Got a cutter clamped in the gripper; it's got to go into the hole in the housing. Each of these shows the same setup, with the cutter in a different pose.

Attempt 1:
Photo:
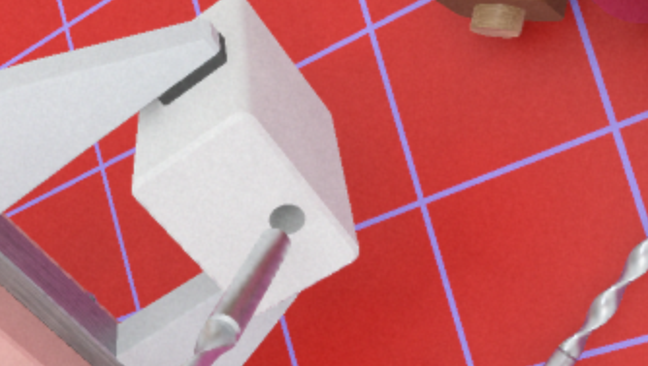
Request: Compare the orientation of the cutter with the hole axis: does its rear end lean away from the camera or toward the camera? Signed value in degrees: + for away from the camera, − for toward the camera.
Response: -10
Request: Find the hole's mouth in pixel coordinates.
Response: (287, 219)

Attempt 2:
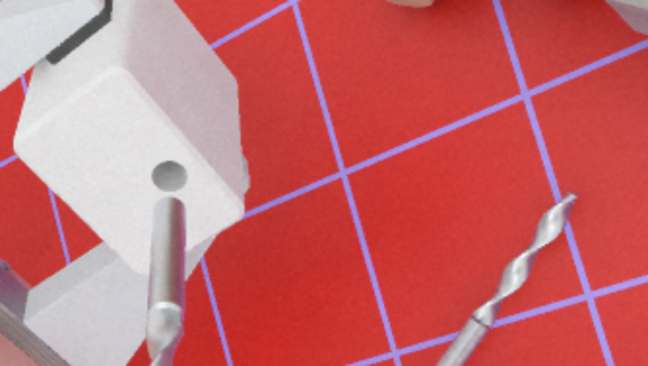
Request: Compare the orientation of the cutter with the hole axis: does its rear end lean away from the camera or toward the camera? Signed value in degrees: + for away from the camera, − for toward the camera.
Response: 0
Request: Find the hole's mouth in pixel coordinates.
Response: (169, 176)

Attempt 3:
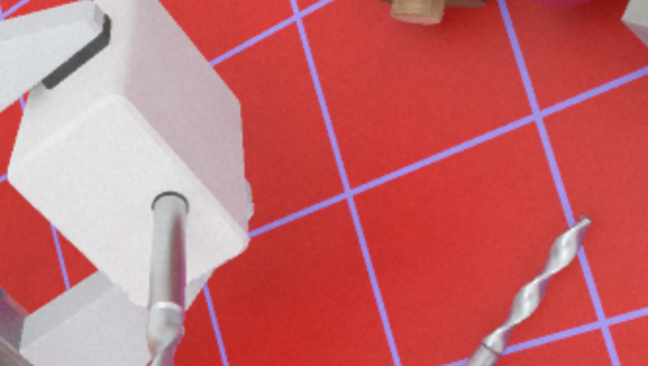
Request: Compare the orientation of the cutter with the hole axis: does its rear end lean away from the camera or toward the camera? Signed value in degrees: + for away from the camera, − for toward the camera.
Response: 0
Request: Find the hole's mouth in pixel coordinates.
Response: (170, 207)

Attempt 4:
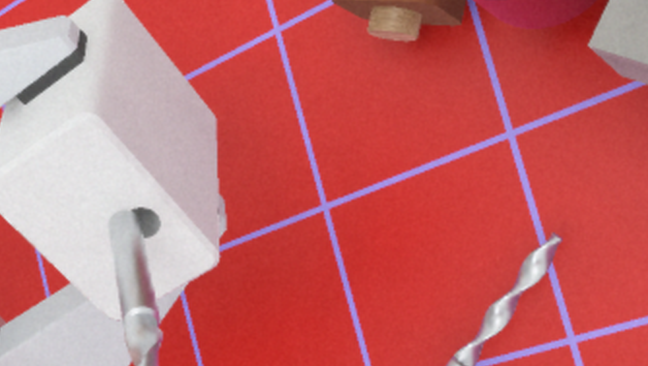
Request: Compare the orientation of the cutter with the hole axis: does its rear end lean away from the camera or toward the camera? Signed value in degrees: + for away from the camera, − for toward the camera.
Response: -4
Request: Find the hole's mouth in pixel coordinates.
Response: (142, 223)

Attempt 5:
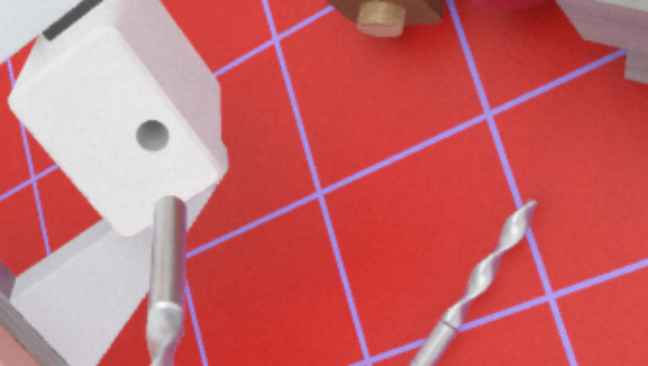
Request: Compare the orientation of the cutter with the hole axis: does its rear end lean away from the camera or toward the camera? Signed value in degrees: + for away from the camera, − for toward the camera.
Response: 8
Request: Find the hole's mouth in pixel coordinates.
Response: (152, 136)

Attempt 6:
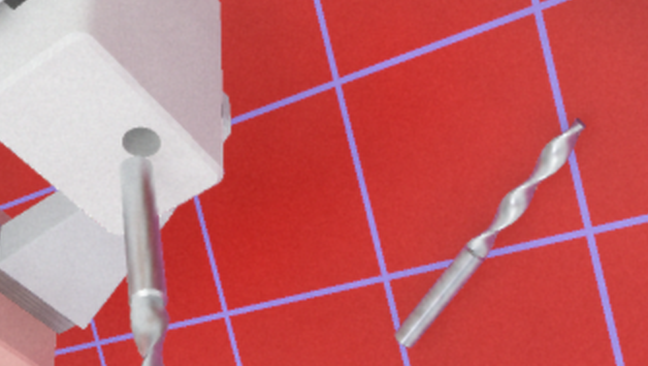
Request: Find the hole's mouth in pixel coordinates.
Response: (141, 142)
